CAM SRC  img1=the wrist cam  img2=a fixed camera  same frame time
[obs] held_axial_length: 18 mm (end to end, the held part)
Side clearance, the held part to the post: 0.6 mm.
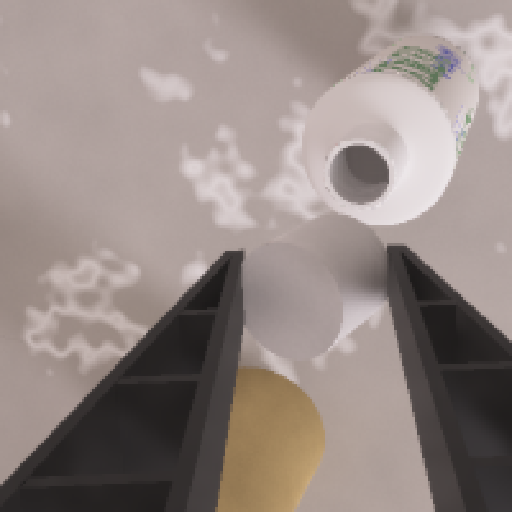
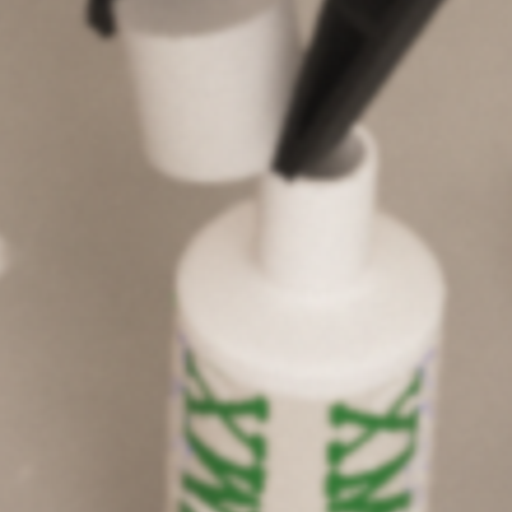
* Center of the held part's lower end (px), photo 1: (341, 267)
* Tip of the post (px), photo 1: (359, 174)
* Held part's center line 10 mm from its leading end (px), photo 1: (312, 286)
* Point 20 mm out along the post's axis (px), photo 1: (336, 205)
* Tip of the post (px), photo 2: (318, 150)
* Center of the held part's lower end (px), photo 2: (231, 135)
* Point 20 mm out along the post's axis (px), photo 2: (326, 6)
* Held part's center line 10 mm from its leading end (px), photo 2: (214, 54)
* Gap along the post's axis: 0.0098 m
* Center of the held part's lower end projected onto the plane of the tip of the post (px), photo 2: (228, 205)
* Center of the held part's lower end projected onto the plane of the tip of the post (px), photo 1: (351, 249)
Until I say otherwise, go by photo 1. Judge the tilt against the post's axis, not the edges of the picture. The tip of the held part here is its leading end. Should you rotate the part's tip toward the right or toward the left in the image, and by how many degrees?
Toward the left, 16°
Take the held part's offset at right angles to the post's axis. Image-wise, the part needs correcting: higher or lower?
Higher
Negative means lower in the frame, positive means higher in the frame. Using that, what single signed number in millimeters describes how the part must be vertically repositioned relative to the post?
+13.3 mm
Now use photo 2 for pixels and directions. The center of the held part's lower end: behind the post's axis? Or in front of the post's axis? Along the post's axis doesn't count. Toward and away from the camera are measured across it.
In front
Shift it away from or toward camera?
Away
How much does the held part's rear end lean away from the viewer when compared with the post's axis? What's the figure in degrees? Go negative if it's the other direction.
10
